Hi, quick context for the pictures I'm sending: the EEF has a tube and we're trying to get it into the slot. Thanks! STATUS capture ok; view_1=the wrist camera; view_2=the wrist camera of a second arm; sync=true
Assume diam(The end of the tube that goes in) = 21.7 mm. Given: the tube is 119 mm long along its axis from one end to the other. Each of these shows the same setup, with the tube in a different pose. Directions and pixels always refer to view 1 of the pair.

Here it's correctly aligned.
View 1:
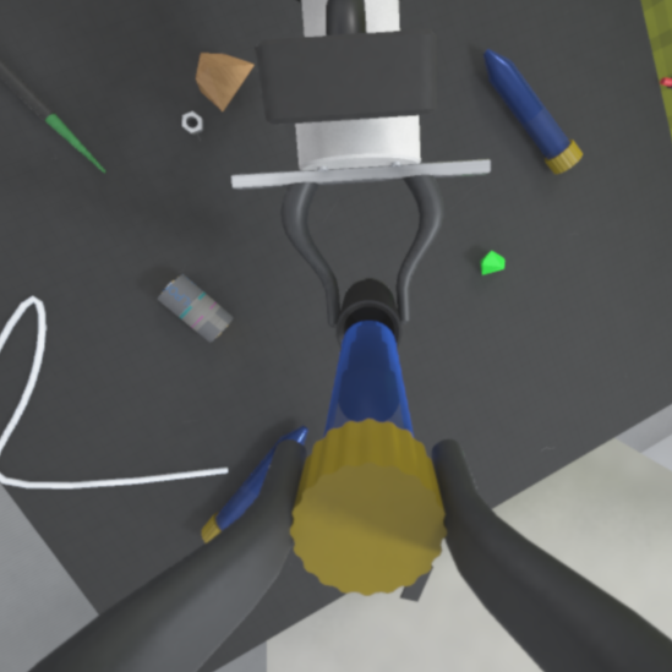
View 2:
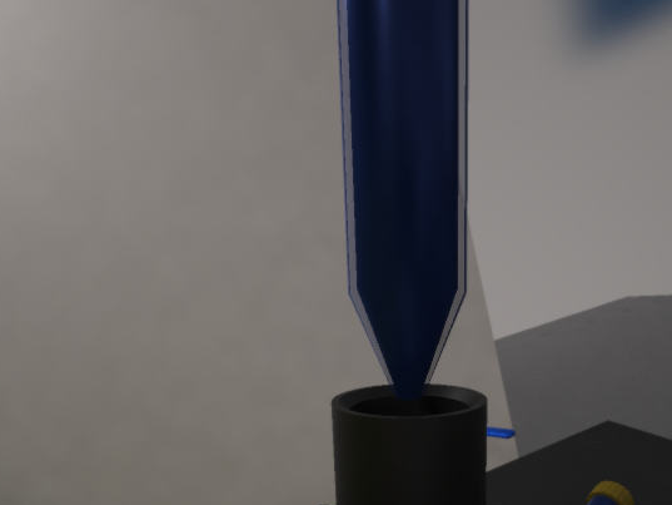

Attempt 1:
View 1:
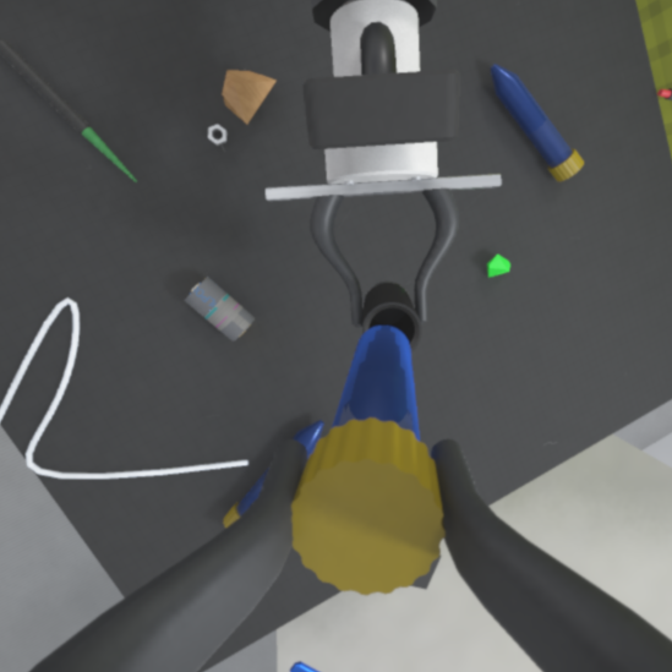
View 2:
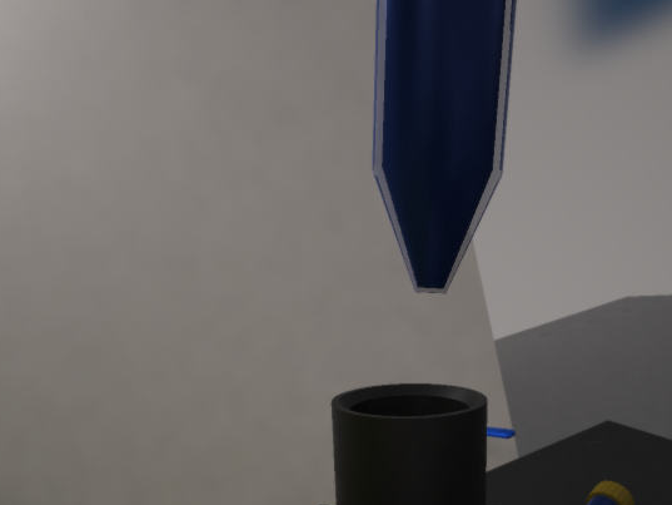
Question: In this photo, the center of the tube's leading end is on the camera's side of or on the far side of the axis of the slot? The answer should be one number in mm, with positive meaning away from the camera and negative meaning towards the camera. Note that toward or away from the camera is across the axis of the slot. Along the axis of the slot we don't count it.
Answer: -3.5

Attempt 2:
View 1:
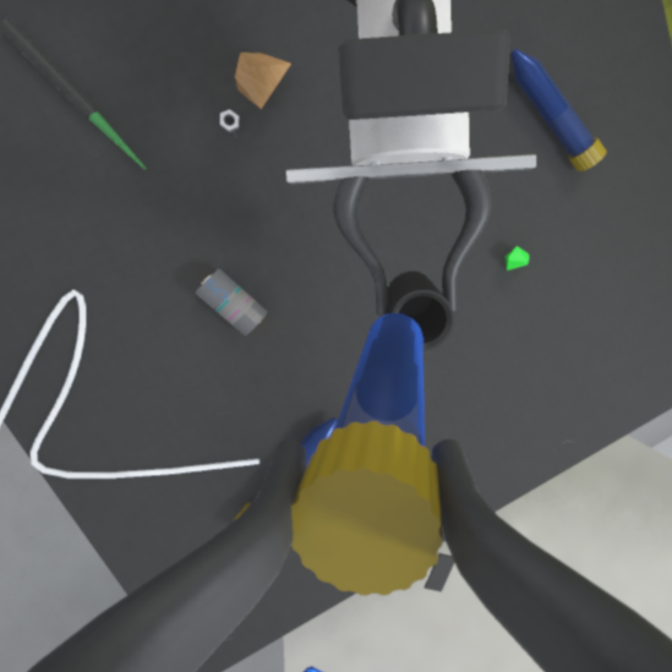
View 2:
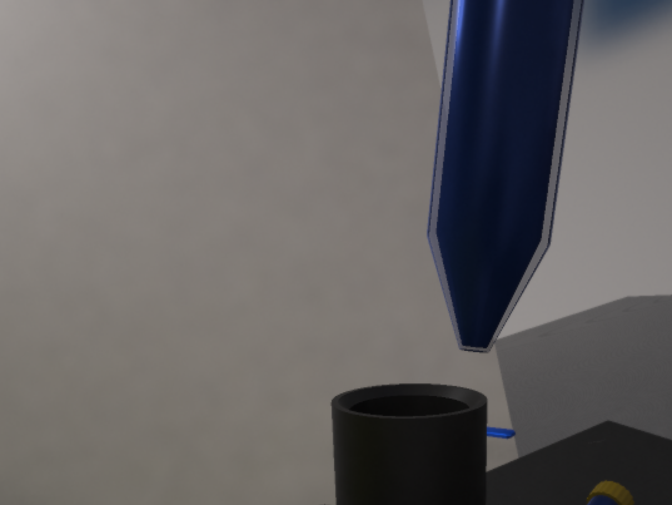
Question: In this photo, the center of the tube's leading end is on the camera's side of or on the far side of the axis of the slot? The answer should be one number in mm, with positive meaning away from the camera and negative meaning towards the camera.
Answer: -5.1

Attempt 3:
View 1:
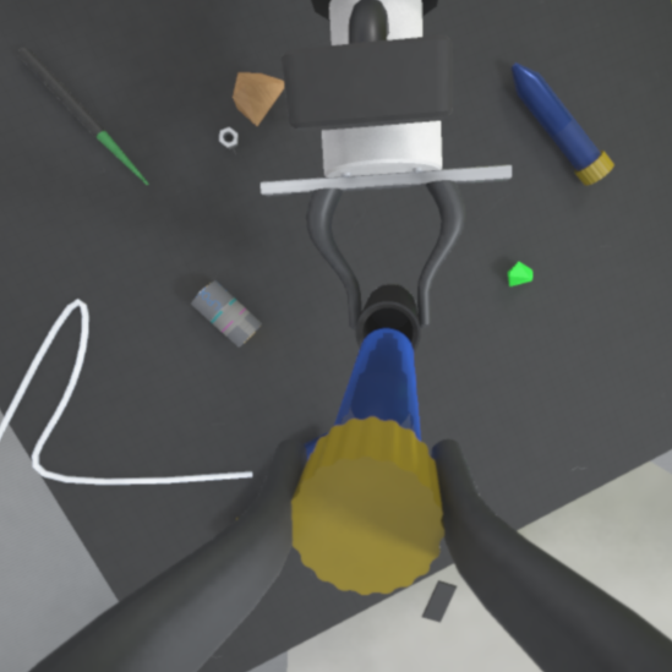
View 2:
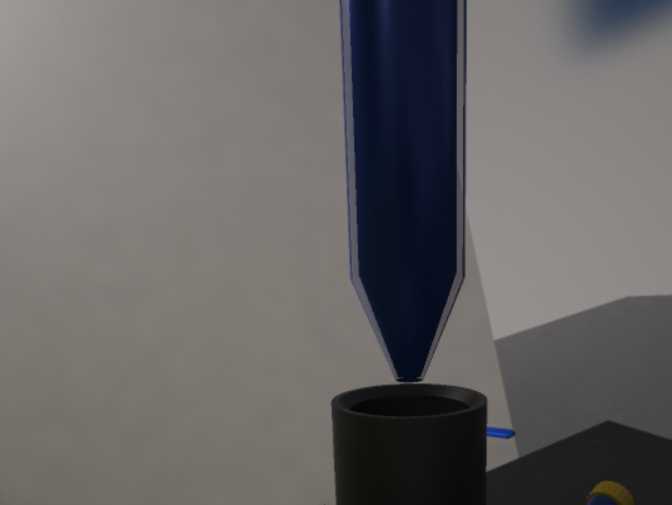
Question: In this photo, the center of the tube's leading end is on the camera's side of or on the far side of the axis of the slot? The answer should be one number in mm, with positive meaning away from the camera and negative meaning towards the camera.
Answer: 3.0

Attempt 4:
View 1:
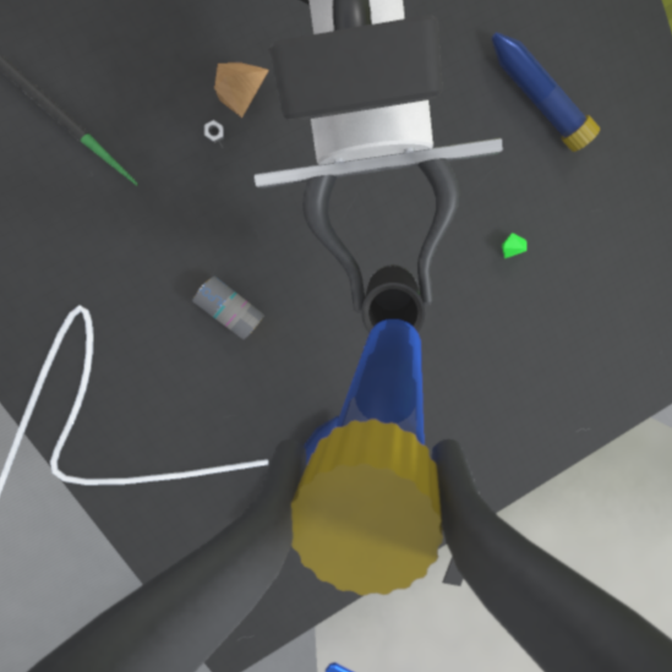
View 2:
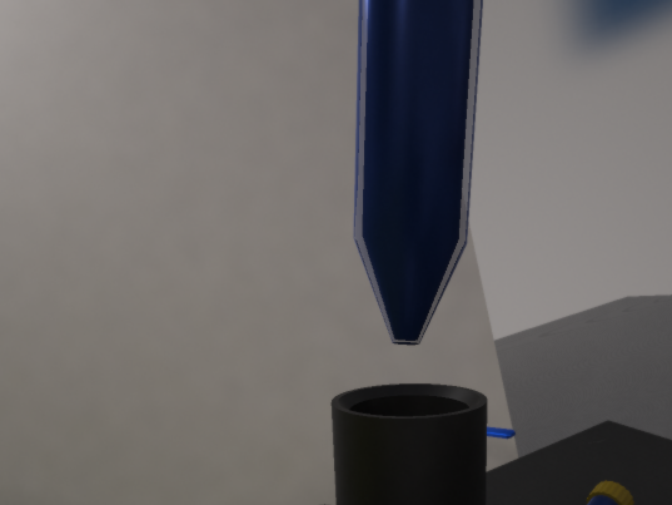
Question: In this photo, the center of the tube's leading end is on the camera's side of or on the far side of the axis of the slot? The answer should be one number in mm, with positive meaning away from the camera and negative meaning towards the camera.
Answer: 5.2
